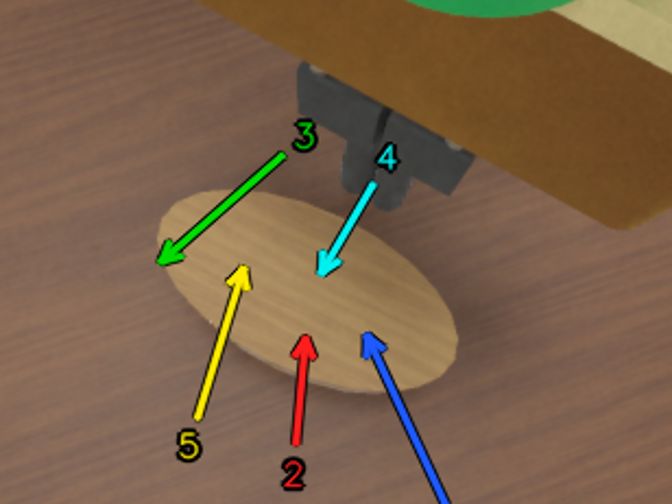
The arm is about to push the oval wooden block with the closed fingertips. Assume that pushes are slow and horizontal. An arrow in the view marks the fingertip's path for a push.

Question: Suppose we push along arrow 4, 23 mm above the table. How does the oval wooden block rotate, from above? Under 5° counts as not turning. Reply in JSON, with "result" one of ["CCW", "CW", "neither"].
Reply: {"result": "neither"}
